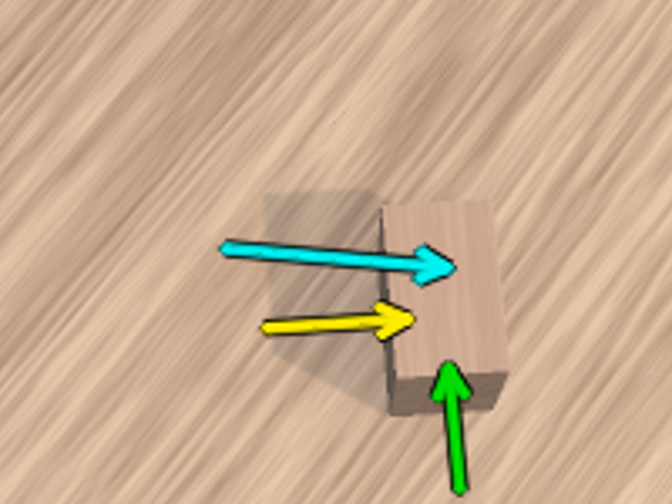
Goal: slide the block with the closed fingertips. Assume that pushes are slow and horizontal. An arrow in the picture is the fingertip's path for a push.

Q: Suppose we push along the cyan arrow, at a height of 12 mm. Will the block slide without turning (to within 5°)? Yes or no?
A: No
